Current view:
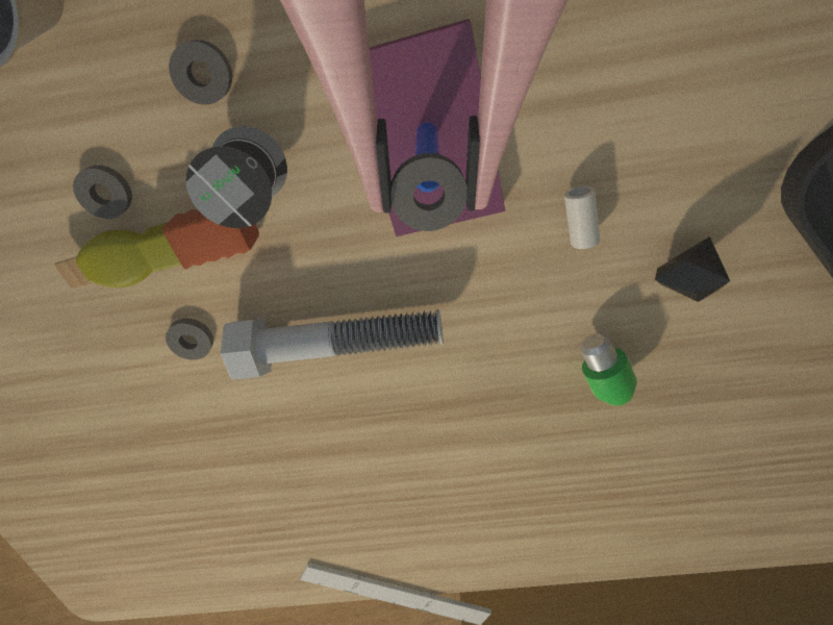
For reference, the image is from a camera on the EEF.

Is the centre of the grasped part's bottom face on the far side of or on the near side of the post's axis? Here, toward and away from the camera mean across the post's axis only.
far side

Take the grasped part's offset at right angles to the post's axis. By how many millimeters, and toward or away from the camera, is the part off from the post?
1 mm away from the camera.
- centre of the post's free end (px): (427, 181)
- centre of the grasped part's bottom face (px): (427, 189)
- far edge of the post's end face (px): (427, 188)
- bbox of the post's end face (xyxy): [419, 173, 435, 188]
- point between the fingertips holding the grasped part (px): (428, 200)
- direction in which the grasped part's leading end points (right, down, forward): [-0.04, -0.54, 0.84]
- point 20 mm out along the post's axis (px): (428, 208)
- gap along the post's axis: 4 mm
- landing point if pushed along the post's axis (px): (427, 184)
